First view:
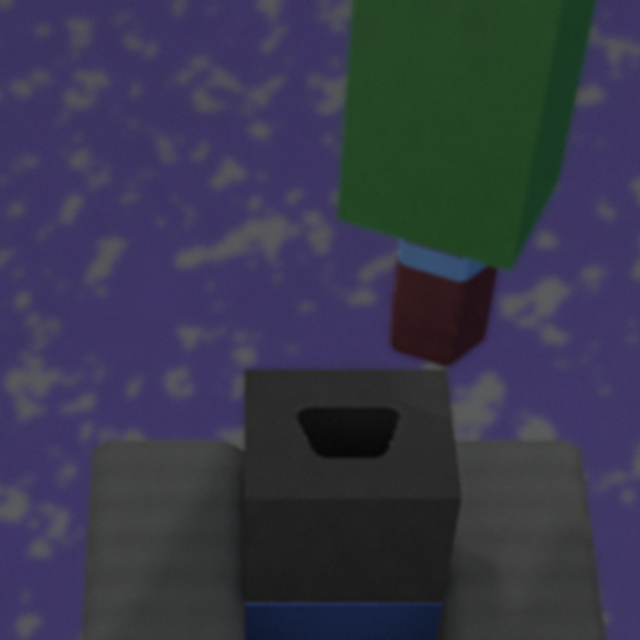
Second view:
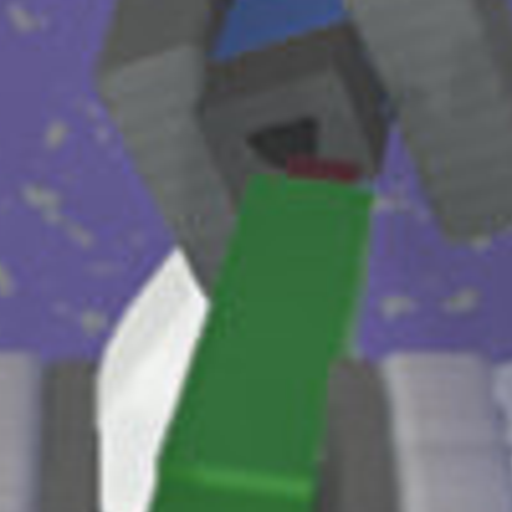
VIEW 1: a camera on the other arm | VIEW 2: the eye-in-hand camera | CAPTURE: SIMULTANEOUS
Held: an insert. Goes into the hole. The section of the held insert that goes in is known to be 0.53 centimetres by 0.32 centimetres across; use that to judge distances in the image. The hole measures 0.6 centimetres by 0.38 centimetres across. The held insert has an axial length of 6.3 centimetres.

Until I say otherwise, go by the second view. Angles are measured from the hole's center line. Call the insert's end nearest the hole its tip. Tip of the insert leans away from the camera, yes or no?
Yes
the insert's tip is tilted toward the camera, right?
no
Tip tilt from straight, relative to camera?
3° away from the camera.
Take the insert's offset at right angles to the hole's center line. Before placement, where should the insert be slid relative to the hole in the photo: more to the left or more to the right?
It should be slid more to the left.
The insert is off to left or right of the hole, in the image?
Right
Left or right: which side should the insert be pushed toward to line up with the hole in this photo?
left
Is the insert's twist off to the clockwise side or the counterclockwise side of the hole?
clockwise
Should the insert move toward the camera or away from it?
away
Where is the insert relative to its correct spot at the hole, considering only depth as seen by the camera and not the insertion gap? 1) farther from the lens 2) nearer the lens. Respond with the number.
2
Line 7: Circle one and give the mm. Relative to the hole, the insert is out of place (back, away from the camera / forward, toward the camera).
Forward, toward the camera, 1.9 mm
